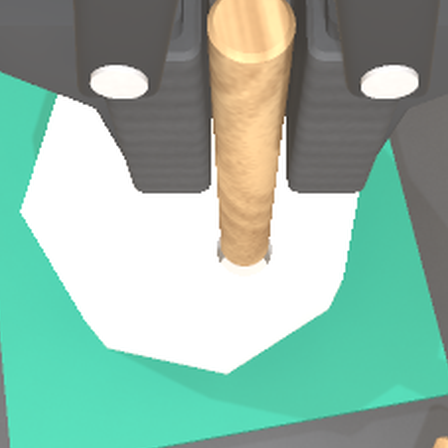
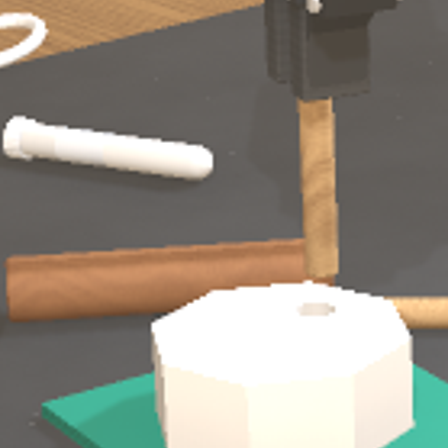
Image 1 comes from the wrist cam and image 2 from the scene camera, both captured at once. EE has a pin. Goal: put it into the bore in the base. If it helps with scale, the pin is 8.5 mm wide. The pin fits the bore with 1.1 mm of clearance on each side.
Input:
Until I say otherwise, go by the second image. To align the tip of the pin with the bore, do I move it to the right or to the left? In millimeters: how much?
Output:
2.0 mm left
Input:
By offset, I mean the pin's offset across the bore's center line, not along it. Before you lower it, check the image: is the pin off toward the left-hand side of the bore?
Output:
No
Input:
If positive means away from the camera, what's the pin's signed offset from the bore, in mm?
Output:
+0.7 mm
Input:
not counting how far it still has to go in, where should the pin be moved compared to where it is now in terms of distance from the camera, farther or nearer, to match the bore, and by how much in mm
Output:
nearer, 0.7 mm
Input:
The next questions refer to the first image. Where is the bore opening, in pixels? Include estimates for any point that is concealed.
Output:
(244, 249)
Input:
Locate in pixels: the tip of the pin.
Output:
(244, 244)
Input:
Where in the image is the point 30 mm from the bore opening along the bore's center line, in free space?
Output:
(246, 190)
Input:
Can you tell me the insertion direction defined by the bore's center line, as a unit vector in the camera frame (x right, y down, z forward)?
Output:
[0.00, 0.31, 0.95]
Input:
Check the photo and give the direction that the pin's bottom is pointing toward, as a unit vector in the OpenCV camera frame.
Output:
[0.00, 0.31, 0.95]
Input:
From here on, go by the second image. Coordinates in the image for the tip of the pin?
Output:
(321, 272)
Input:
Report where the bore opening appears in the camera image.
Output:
(315, 309)
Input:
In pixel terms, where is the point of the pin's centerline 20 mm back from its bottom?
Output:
(319, 199)
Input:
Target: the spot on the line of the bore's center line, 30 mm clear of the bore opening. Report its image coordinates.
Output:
(311, 200)
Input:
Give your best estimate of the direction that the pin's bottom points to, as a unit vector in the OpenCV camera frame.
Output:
[0.03, 0.95, 0.30]
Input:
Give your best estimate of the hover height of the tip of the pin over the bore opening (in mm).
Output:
9.8
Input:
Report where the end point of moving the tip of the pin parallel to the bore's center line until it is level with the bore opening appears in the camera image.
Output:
(323, 308)
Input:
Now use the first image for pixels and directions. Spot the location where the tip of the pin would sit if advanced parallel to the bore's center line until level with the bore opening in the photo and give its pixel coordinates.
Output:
(244, 260)
